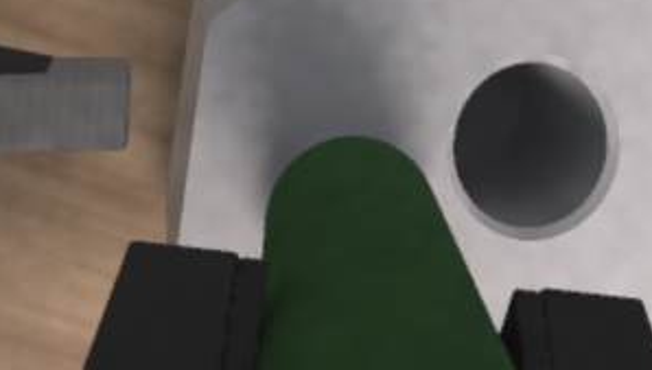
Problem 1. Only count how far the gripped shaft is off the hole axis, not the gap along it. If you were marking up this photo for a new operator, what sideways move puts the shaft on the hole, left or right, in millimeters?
Right, 21.7 mm
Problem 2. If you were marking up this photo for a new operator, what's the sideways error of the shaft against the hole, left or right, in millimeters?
Left, 21.7 mm
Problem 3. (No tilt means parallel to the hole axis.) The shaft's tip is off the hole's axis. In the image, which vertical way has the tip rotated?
Up
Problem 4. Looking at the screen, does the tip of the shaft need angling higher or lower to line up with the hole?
Lower
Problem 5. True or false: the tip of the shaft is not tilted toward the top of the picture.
False
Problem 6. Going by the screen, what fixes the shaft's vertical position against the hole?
Bring it higher
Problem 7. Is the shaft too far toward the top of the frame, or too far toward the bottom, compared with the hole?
Too far toward the bottom
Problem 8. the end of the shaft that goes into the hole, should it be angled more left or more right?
left
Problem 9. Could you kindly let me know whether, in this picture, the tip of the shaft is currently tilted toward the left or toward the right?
The tip is tilted toward the right.
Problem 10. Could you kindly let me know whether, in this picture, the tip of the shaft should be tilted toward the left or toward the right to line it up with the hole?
The tip should be tilted toward the left.
